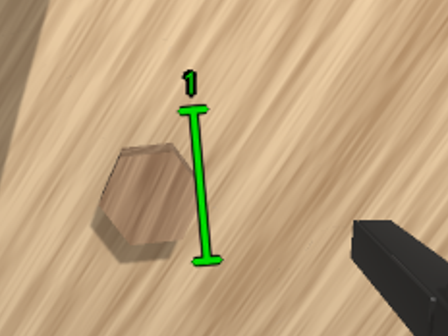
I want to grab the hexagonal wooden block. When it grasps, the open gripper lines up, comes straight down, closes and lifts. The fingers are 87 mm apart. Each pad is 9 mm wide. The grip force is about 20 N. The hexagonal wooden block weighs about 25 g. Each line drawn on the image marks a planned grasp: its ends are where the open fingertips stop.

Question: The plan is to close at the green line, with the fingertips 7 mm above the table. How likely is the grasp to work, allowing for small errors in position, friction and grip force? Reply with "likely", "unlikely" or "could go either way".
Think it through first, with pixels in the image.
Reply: Open fingertips: (193, 110) and (207, 260)
Way in: clear.
The fingers overlap it by 14 mm from their tips.
They meet a corner or a slope.
That's too steep for friction to hold.
Answer: unlikely
